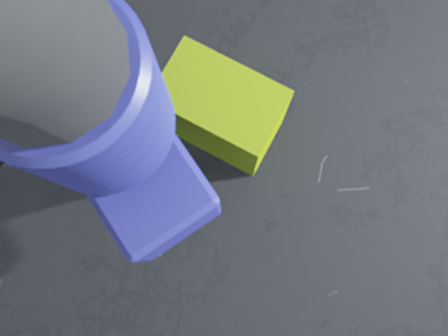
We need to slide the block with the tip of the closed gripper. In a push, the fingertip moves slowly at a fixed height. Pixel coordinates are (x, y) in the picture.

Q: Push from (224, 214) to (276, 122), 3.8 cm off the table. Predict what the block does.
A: It slides, and turns counterclockwise by about 45° (seen from above).
